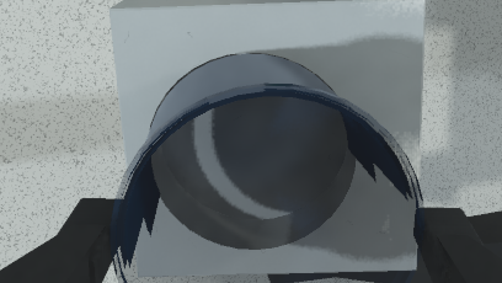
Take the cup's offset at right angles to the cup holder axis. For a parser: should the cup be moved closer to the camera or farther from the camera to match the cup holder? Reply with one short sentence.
It should be moved farther from the camera.
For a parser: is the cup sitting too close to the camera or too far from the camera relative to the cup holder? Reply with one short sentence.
It is too close to the camera.
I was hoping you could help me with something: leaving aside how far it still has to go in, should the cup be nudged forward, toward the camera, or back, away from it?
back
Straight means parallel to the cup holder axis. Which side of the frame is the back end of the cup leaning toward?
Right
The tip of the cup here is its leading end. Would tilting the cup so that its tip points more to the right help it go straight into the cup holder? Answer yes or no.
yes
